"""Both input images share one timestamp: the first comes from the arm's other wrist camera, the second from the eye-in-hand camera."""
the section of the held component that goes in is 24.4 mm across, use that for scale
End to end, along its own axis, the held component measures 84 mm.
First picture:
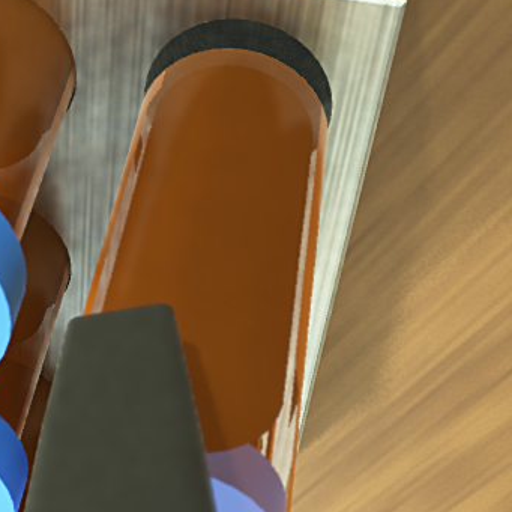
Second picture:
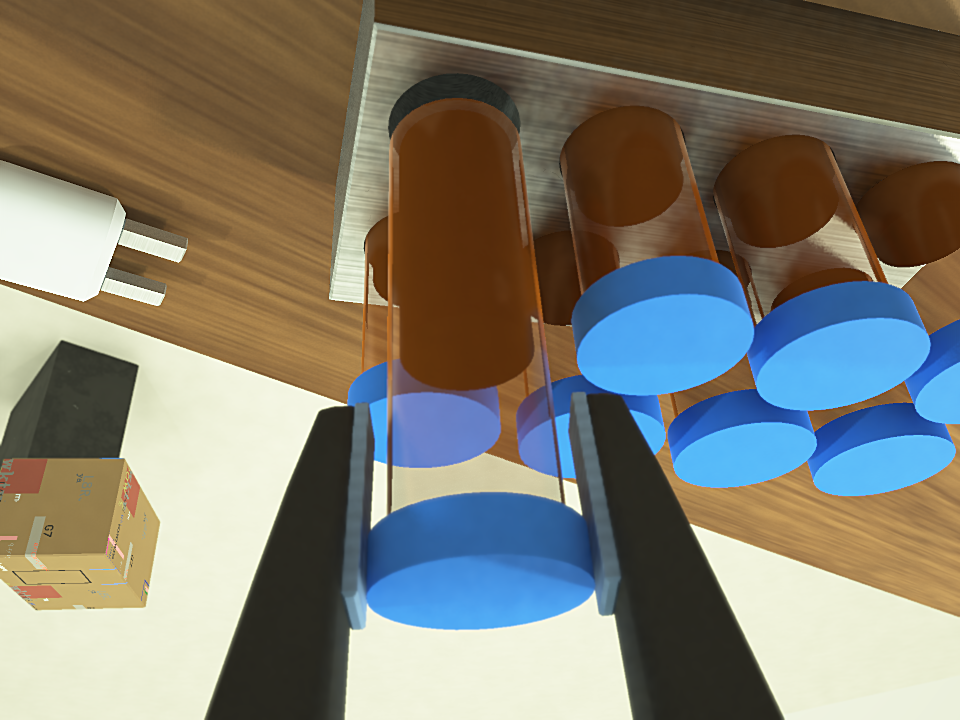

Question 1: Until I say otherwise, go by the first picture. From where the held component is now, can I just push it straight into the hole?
Yes. It's lined up and straight, so guide it straight in.
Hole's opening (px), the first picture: (237, 104)
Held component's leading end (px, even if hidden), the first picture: (233, 127)
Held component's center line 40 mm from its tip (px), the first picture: (192, 344)
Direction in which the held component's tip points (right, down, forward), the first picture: [0.14, -0.72, 0.68]
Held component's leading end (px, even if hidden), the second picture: (455, 148)
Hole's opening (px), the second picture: (454, 129)
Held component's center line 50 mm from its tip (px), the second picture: (468, 374)
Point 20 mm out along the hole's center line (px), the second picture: (458, 205)
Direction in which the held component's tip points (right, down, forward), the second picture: [-0.06, -0.83, 0.56]
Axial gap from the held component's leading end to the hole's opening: 5.5 mm
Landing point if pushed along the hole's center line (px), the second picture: (454, 128)
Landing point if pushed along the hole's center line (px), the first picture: (238, 103)
